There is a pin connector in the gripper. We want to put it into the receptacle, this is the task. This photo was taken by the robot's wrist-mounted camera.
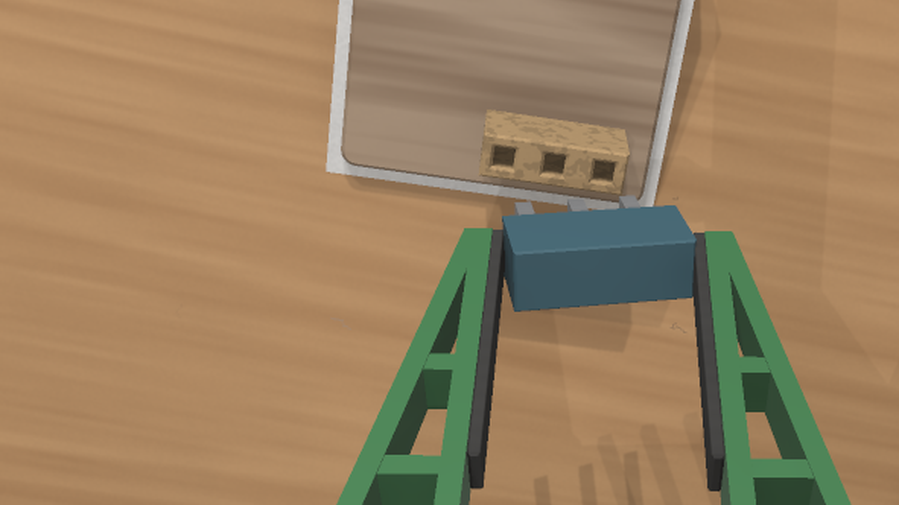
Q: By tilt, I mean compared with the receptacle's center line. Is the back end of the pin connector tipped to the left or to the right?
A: right

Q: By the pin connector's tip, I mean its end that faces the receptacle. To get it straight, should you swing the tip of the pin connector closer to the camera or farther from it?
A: farther

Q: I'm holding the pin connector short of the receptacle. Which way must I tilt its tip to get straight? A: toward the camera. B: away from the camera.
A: B

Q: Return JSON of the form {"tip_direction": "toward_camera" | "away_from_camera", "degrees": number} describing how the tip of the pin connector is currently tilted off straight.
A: {"tip_direction": "toward_camera", "degrees": 3}

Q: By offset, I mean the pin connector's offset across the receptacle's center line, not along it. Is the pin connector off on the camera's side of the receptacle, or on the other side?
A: the other side

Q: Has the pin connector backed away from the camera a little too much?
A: Yes

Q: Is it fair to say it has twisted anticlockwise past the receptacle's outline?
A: Yes

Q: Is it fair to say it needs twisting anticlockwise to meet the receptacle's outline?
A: No

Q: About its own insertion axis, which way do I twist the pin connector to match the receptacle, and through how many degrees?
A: Clockwise, through 9 degrees.

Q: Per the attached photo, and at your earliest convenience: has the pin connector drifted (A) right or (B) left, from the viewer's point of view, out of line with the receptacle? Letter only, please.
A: A

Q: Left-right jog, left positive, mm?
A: 2.9 mm
